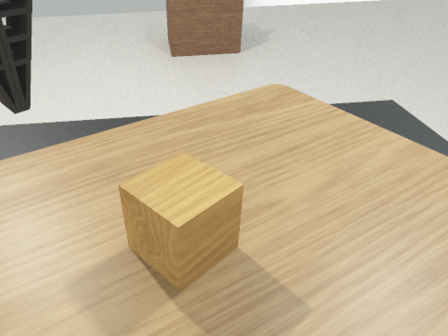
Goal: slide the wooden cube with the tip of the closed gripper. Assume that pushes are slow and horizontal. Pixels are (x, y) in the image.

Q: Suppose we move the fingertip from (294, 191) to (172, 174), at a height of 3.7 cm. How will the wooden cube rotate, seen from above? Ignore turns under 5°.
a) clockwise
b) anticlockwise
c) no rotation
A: b
